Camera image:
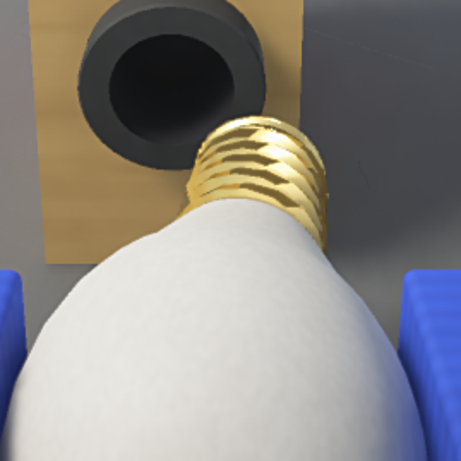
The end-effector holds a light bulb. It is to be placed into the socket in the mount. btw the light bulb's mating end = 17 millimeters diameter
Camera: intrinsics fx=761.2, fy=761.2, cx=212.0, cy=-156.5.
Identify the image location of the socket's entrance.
[171, 90]

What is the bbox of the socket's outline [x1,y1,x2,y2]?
[109, 34, 234, 145]

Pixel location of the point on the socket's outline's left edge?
[108, 91]

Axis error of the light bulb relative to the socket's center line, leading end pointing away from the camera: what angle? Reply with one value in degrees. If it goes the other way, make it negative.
4

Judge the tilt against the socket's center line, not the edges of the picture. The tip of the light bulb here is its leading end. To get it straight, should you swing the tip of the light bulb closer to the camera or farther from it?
closer

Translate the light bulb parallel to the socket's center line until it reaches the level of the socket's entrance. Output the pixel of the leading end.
[255, 117]

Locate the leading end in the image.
[261, 174]

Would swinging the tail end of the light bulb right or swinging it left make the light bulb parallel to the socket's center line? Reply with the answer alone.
Right

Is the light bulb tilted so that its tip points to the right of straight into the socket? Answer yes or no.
yes

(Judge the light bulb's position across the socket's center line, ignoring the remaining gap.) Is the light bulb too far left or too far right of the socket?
right

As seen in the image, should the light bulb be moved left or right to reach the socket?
Left

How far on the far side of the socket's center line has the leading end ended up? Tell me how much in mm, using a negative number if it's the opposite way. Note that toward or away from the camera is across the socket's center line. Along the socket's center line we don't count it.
4

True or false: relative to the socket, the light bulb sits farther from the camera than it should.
True

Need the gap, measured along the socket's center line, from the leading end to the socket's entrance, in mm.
12 mm

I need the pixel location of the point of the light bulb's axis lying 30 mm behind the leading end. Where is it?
[225, 380]

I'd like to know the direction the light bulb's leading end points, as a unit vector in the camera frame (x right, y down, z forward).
[0.16, -0.18, 0.97]
